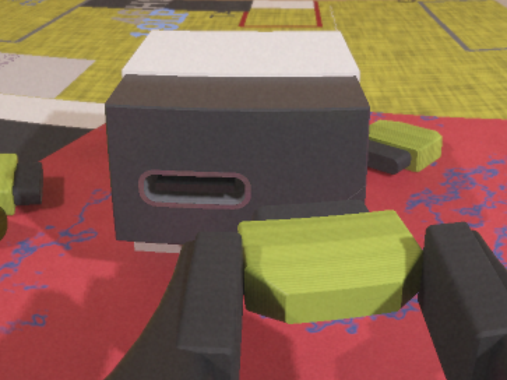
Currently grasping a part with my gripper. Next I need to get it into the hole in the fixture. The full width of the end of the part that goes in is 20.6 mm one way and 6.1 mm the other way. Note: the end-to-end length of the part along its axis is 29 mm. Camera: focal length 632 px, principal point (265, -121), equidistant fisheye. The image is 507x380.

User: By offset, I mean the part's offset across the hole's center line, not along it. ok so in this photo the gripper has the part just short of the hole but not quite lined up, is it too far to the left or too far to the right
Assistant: too far to the right
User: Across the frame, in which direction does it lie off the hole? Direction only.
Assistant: right
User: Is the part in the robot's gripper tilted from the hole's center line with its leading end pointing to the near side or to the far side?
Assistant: Far side
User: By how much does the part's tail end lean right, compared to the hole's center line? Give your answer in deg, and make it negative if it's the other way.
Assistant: 5.9
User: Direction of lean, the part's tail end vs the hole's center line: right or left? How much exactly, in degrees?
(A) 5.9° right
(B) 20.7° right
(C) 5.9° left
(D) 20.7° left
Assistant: A
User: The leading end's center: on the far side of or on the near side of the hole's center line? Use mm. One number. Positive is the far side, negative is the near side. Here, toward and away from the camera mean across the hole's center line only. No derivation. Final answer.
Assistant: -5.5
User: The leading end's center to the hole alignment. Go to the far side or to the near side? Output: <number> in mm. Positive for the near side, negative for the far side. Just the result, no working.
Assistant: -5.5
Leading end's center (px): (309, 217)
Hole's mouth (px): (194, 190)
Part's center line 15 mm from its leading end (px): (325, 257)
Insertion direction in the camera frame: [0.00, 0.00, 1.00]
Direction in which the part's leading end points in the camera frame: [-0.11, 0.06, 0.99]
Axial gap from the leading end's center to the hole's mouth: 18.2 mm
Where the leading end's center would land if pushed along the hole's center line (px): (303, 173)
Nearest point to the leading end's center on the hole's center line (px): (184, 234)
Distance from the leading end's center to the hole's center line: 23.1 mm
